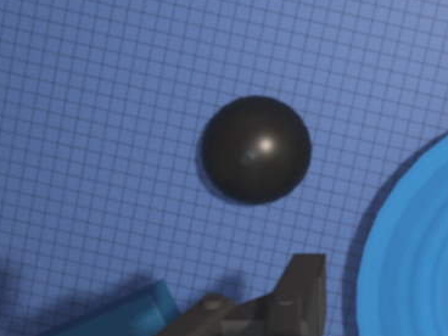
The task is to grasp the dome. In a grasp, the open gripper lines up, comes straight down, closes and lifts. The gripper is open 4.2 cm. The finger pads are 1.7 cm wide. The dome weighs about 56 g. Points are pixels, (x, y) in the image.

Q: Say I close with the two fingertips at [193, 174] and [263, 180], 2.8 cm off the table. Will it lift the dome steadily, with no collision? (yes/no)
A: no
